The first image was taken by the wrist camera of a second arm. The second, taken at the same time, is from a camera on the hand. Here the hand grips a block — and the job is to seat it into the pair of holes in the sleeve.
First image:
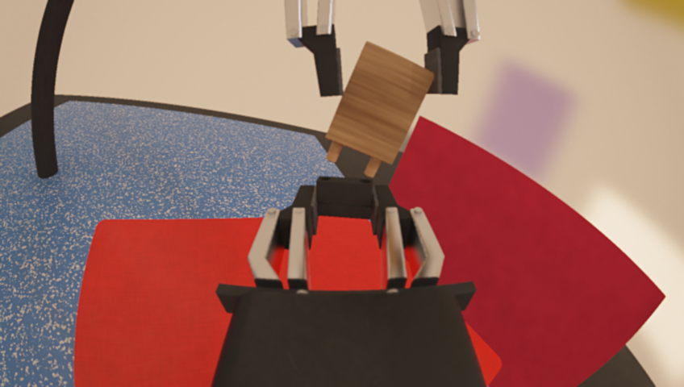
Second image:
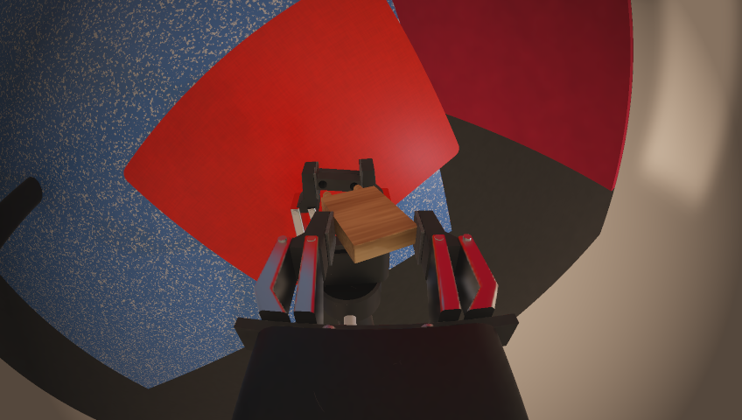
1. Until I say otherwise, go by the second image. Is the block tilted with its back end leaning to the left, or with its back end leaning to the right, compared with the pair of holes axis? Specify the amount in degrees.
Right, 21.5°
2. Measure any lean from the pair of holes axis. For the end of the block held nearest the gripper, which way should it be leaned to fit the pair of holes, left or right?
left
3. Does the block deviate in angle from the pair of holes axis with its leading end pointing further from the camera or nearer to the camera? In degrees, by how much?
Nearer, 1.0°
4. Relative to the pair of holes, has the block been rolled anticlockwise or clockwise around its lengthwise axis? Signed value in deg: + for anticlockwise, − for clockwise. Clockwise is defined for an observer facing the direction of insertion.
6.6
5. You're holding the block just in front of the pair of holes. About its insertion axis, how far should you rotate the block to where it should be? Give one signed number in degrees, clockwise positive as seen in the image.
+6.6°
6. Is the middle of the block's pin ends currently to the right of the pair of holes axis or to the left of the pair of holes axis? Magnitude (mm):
Right, 2.7 mm
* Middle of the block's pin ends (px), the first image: (349, 167)
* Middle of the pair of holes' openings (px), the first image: (345, 180)
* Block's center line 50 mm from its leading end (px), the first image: (385, 89)
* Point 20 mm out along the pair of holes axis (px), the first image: (345, 147)
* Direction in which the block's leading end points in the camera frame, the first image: [-0.38, 0.83, 0.41]
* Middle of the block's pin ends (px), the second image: (341, 191)
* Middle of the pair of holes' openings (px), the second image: (338, 185)
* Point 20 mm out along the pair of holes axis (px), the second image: (338, 197)
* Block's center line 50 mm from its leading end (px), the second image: (371, 226)
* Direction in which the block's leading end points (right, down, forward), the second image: [-0.45, -0.47, 0.76]
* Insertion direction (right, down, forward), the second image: [-0.09, -0.49, 0.87]
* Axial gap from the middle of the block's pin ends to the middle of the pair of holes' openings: 8.2 mm
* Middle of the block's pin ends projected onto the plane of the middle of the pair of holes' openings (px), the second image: (342, 186)
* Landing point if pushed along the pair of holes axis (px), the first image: (349, 180)
